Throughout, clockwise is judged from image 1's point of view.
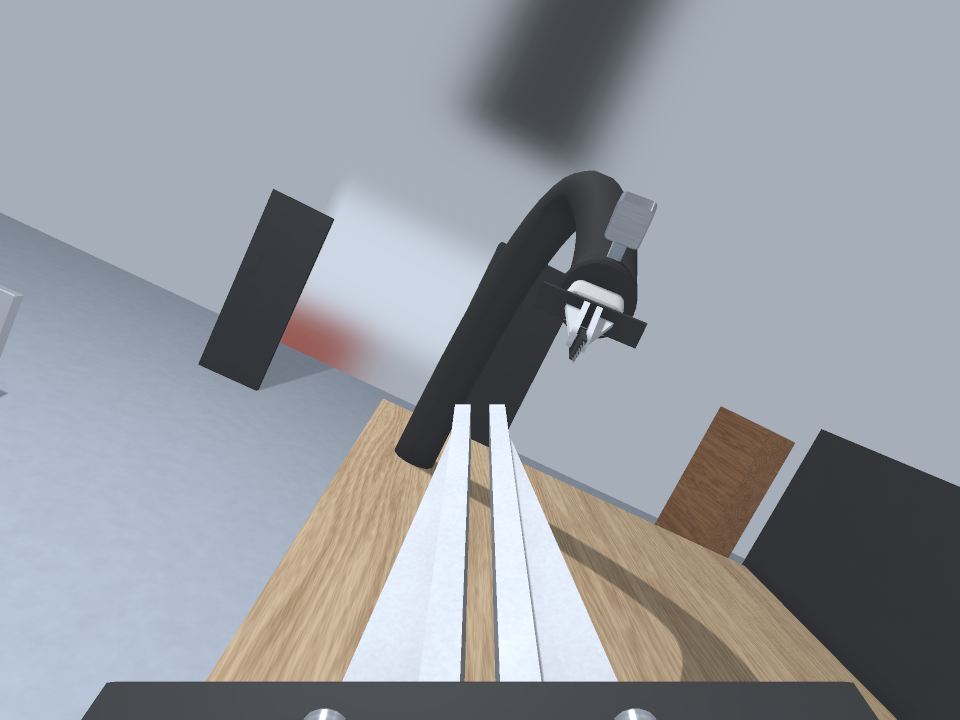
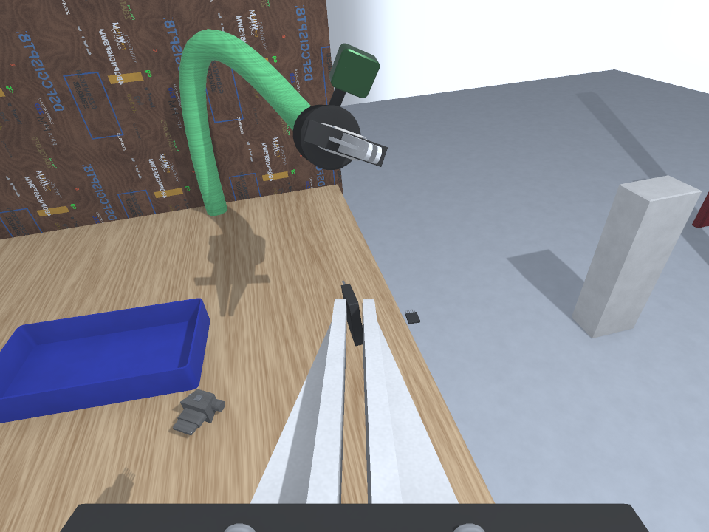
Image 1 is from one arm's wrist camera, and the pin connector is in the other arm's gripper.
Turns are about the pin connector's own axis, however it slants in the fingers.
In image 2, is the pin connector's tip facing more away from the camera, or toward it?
Away
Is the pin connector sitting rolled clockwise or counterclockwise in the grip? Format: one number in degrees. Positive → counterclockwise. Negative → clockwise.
-9
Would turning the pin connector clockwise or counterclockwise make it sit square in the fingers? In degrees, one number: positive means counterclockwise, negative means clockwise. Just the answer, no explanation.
9
